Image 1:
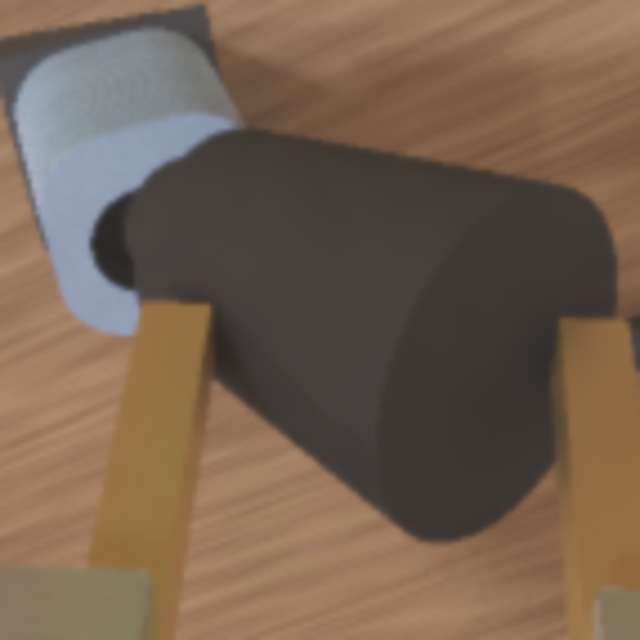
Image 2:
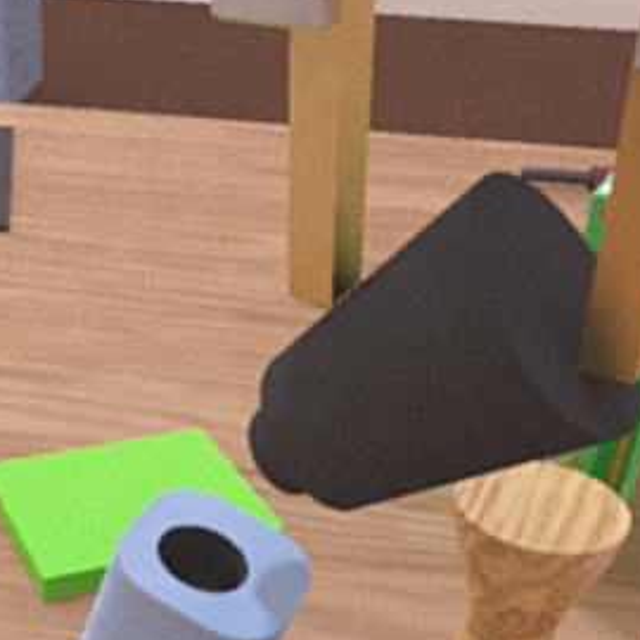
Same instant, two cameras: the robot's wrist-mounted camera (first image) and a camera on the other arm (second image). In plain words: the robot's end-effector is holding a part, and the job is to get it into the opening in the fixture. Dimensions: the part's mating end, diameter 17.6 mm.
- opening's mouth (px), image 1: (149, 240)
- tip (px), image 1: (173, 216)
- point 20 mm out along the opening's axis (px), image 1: (174, 306)
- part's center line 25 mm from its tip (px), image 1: (305, 276)
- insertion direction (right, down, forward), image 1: [-0.30, -0.54, 0.79]
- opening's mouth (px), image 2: (203, 558)
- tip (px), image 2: (280, 452)
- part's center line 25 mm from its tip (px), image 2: (389, 394)
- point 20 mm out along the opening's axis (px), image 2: (239, 476)
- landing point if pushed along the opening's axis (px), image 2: (244, 529)
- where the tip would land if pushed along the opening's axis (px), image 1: (148, 157)

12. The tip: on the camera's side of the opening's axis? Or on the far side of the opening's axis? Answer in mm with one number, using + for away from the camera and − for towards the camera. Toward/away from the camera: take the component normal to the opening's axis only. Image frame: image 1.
-12.9

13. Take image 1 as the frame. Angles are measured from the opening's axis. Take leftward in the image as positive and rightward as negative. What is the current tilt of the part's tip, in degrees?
29°

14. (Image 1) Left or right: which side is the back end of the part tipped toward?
Right

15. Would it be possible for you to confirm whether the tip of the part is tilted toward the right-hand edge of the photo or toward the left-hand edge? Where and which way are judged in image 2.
It is tilted toward the left-hand edge.

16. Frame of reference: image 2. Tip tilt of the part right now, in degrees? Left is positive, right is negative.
+29°
